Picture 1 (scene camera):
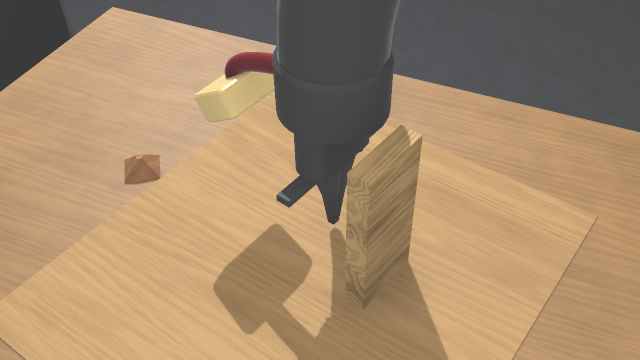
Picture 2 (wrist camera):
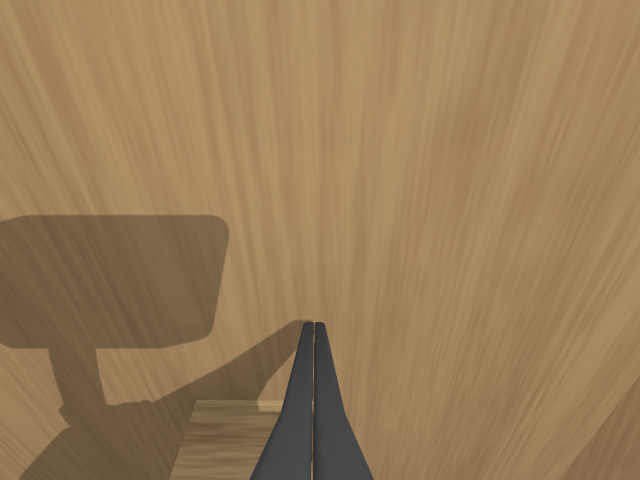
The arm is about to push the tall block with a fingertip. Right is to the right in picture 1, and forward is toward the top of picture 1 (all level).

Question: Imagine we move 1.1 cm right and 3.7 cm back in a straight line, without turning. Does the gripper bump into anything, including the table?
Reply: Yes.
